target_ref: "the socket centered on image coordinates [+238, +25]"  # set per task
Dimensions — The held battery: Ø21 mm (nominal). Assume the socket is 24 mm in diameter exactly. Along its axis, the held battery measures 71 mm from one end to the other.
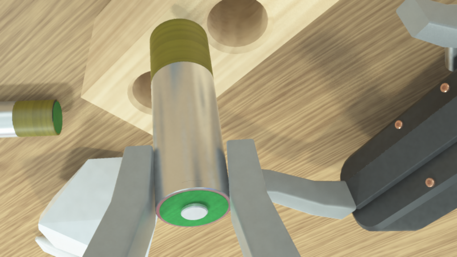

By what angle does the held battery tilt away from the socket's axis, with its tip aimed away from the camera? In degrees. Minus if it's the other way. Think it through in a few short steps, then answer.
If it were straight, the held battery would be seen about 38° from end-on
It's seen about 40° from end-on
Its rear end leans 40 - 38 = 2° away from the camera, so its tip points towards the camera
Answer: -2
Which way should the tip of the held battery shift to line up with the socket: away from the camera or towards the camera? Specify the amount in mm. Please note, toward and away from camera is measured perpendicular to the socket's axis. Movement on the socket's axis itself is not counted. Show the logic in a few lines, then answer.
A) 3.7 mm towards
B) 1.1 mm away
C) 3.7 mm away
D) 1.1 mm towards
Tip at x=178, y=41, socket at x=238, y=25
Gap along the axis ≈ 11.6 mm
Pushed straight in, it lands at x=178, y=22
Its miss has a component of 8.1 px towards the camera
Scale that way ≈ 2.16 px/mm
Offset = 8.1 / 2.16 = 3.7 mm
Answer: C
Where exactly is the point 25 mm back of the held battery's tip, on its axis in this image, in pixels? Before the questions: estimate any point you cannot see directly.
x=183, y=90
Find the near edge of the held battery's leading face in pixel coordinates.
x=175, y=17
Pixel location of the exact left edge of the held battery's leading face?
x=150, y=44
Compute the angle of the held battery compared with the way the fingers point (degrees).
6
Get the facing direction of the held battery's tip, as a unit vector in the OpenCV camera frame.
[-0.12, -0.77, 0.63]
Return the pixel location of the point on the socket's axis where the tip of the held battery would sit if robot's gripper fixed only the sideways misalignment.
x=240, y=44
